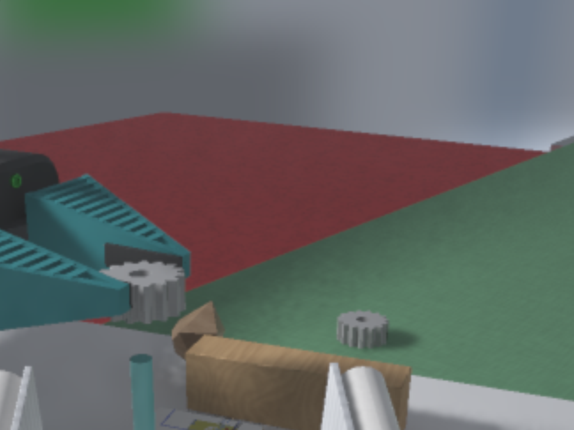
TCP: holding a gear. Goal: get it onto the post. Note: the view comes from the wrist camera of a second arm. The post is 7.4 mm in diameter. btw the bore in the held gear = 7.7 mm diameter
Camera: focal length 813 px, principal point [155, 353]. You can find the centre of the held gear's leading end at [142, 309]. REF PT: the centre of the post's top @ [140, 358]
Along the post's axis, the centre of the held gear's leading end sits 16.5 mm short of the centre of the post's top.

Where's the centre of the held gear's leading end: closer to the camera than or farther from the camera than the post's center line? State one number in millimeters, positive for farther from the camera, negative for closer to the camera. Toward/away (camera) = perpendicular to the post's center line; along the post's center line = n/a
2

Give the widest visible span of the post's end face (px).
22 px

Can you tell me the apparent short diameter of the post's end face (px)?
9 px

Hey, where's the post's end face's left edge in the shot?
[129, 359]

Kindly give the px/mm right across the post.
3.1

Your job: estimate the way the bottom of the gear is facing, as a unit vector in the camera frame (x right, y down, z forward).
[0.04, 0.92, 0.38]

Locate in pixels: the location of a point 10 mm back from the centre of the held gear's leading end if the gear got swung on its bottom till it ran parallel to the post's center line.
[140, 279]

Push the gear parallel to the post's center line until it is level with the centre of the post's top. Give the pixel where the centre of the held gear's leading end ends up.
[144, 355]
